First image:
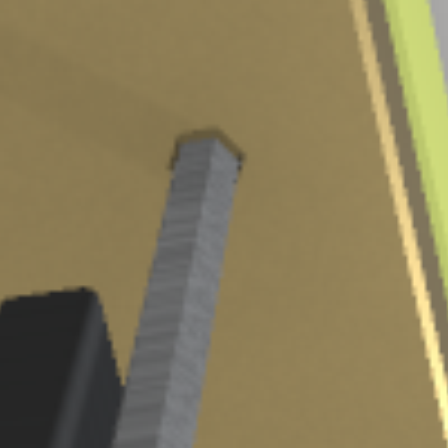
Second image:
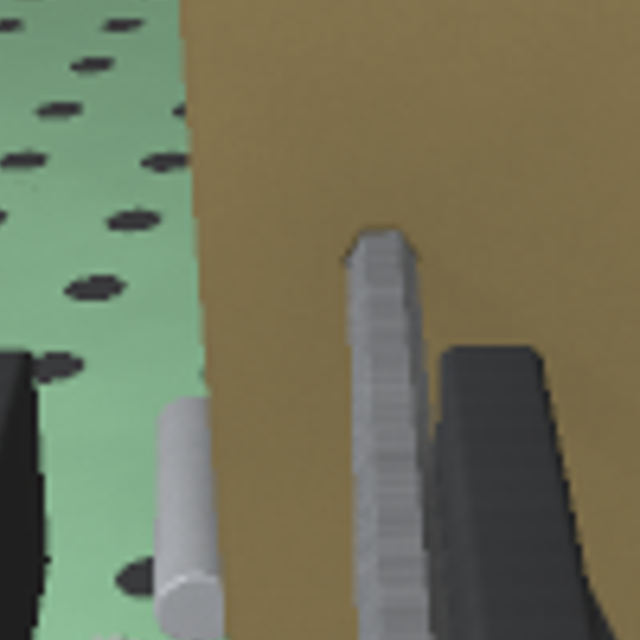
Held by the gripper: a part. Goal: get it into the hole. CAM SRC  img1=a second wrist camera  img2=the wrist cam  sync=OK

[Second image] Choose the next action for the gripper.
It's lined up and straight, so push it straight in.
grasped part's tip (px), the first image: (206, 165)
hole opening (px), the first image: (206, 161)
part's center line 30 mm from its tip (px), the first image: (165, 375)
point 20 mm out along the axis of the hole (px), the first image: (180, 291)
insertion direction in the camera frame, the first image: [0.00, -0.49, 0.87]
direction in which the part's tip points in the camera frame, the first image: [0.00, -0.49, 0.87]
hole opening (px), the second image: (381, 259)
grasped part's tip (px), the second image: (382, 257)
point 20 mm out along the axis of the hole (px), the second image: (389, 388)
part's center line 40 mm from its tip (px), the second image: (399, 552)
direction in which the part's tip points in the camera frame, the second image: [0.00, -0.49, 0.87]
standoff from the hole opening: 0.2 mm
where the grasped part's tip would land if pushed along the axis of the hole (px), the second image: (382, 256)
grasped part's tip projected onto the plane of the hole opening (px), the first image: (206, 164)
